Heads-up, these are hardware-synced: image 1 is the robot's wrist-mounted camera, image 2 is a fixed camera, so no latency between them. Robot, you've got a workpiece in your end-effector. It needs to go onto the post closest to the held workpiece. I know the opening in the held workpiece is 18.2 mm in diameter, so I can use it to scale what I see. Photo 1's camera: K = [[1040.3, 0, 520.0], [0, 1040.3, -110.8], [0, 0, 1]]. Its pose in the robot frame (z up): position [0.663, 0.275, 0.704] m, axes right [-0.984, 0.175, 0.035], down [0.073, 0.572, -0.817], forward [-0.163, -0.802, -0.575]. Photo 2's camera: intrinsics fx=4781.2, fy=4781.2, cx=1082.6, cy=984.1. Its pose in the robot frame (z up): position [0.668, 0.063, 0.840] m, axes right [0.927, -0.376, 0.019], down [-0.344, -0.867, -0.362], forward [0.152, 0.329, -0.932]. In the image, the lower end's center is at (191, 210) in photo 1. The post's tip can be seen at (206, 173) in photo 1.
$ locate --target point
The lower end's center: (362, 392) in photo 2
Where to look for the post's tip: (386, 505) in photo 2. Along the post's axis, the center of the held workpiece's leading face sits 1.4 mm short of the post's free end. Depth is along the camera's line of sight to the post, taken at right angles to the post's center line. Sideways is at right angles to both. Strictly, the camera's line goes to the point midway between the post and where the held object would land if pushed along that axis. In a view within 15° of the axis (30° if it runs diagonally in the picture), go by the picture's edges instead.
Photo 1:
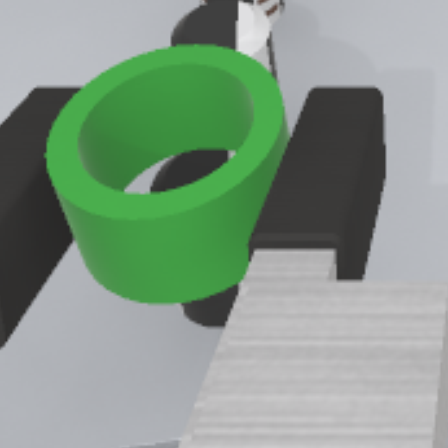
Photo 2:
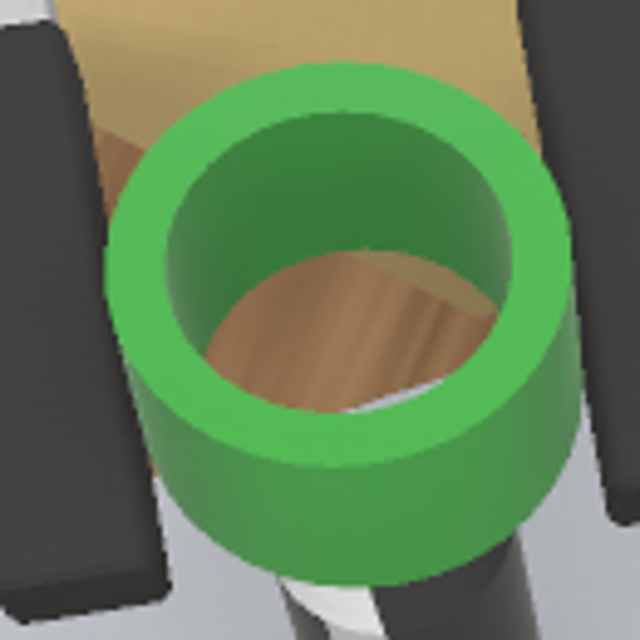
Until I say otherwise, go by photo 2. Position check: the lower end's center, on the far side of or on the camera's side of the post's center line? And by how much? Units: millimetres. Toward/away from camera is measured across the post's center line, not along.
far side, 6.4 mm

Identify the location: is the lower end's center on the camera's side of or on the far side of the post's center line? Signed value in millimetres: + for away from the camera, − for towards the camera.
6.4

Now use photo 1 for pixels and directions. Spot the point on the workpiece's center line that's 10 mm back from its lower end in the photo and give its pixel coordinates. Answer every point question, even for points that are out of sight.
(175, 151)

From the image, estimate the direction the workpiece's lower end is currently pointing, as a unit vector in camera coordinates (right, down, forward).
[0.00, 0.82, 0.58]

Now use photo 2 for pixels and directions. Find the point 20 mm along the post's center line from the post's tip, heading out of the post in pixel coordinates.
(340, 328)

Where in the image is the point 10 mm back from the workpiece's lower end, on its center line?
(346, 302)

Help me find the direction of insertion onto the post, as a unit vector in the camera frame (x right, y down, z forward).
[-0.02, 0.36, 0.93]

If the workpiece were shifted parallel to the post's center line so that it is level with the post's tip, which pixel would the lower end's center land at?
(365, 404)

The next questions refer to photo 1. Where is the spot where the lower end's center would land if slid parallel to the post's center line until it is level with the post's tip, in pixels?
(193, 218)
